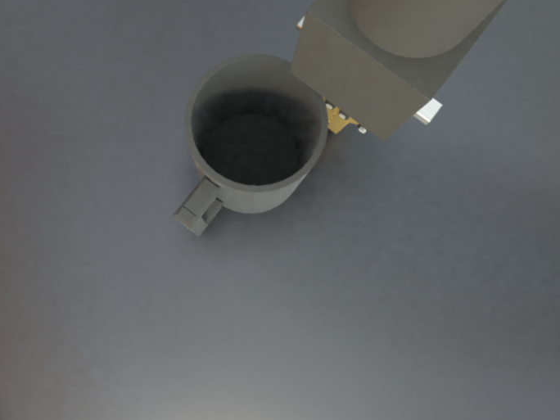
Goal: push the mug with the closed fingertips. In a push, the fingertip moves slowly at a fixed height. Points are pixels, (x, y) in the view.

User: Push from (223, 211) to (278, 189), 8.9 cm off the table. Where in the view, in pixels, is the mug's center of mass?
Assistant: (246, 154)

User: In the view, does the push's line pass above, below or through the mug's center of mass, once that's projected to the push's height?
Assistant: Below it

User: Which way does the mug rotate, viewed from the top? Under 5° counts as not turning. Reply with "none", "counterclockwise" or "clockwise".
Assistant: counterclockwise
